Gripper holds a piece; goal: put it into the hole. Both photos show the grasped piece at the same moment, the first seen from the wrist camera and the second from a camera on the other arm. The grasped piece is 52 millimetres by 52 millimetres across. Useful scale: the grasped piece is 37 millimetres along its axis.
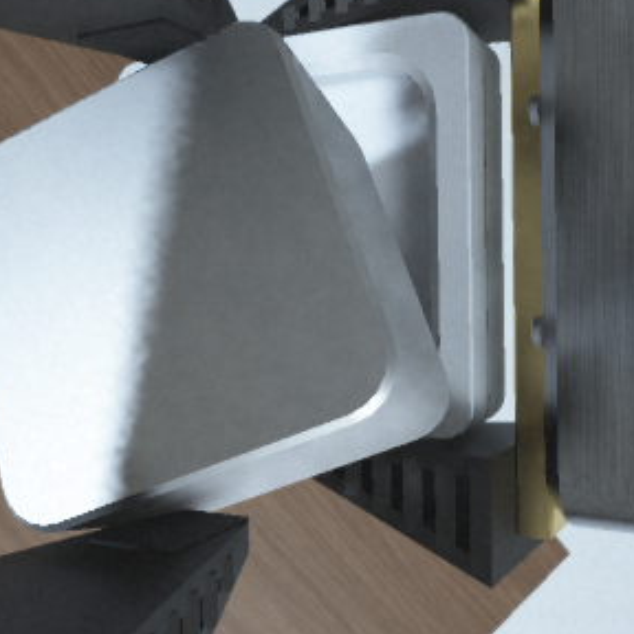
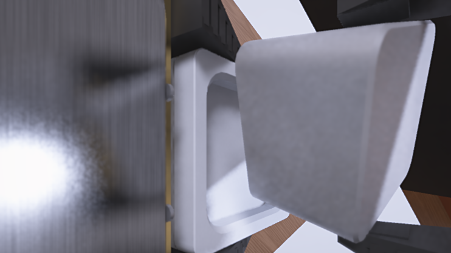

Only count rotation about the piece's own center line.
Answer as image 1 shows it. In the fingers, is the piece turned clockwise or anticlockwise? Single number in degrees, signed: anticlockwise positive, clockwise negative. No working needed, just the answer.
22

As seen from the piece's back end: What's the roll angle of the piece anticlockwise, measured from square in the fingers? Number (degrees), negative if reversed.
22

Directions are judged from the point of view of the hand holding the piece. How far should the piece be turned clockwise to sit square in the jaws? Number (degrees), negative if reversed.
22

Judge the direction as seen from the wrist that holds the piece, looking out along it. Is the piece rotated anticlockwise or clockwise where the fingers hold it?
anticlockwise
